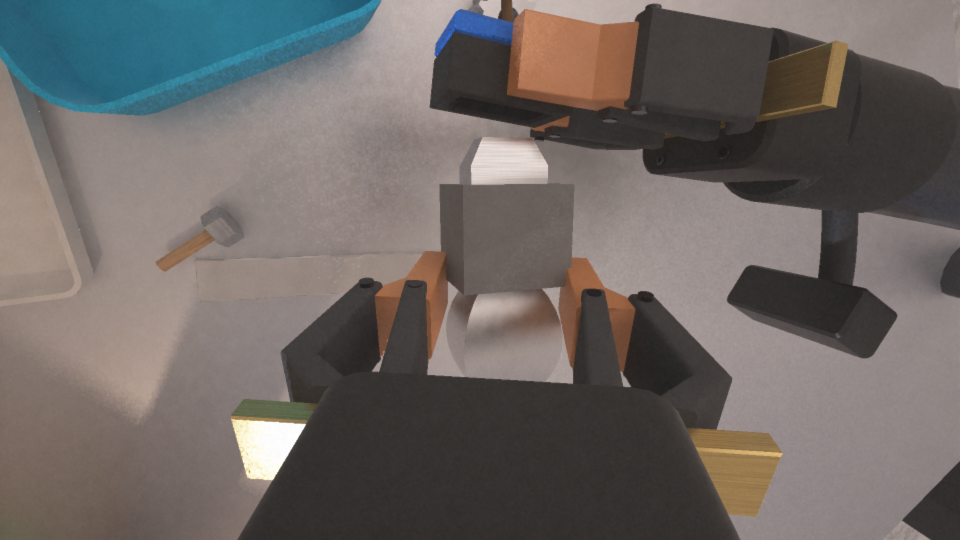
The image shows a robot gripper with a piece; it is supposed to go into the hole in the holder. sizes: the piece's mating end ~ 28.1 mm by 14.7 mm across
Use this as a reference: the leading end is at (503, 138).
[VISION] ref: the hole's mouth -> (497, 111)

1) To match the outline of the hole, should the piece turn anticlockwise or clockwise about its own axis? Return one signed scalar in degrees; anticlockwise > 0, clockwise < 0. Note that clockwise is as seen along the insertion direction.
0

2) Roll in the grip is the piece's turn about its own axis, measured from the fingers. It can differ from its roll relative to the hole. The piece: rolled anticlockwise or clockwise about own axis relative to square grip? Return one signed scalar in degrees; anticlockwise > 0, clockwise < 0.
-22

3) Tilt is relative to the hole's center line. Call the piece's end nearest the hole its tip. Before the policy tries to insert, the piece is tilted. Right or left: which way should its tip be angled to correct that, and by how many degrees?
Right, 7 degrees

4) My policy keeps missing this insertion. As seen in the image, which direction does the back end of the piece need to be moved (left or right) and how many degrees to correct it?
Left, 7 degrees

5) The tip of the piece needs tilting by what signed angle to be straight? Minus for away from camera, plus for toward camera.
-5°

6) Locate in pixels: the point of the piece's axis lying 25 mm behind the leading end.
(502, 210)

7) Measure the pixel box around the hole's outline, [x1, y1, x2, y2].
[448, 97, 548, 123]

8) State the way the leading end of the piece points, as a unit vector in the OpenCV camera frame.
[0.00, -0.98, -0.20]

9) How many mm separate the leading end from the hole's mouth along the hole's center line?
9 mm

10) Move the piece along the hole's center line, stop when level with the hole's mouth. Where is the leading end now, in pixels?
(506, 113)

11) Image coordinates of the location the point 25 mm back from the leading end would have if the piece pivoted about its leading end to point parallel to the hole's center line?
(494, 210)
